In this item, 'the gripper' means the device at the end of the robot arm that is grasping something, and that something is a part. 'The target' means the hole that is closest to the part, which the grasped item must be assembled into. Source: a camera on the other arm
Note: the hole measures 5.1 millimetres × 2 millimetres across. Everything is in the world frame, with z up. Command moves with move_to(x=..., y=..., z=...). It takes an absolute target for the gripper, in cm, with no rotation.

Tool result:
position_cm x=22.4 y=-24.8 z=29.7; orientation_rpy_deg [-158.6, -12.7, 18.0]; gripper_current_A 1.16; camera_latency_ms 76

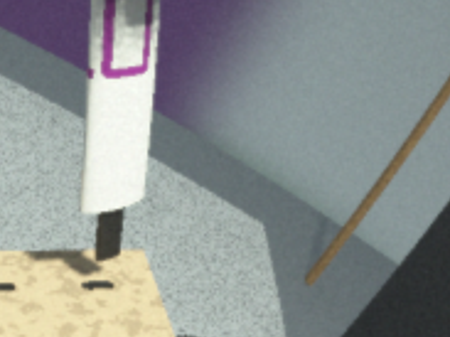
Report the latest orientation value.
[-158.6, -12.7, 18.0]

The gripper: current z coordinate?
29.7 cm
